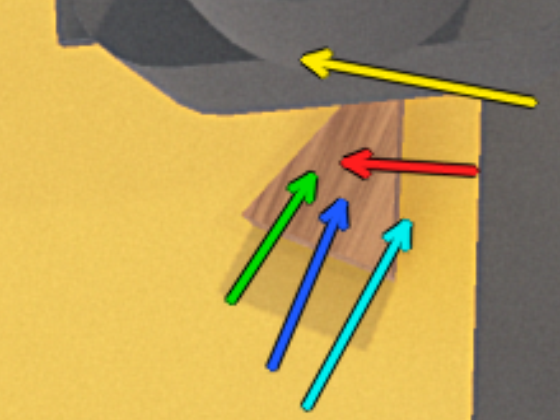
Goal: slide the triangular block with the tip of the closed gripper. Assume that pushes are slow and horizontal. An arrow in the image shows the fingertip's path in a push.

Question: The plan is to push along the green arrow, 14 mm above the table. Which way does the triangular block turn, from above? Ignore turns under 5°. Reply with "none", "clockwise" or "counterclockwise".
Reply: clockwise
